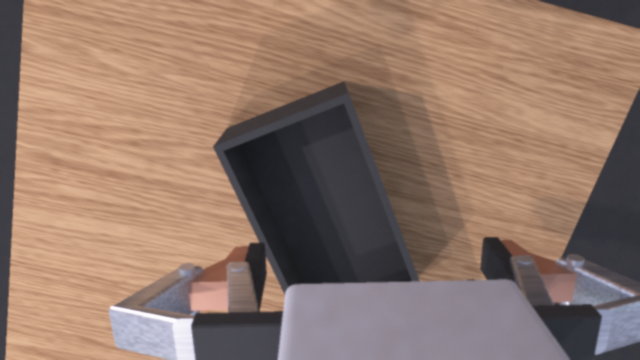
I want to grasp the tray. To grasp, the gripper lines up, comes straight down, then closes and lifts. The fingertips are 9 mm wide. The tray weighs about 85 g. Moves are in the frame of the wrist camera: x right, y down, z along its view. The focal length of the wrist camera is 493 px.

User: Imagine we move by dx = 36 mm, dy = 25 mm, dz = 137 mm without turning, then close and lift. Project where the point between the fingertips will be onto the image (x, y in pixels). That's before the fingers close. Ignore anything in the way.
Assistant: (408, 262)

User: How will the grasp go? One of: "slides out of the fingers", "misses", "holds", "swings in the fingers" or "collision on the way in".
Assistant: holds
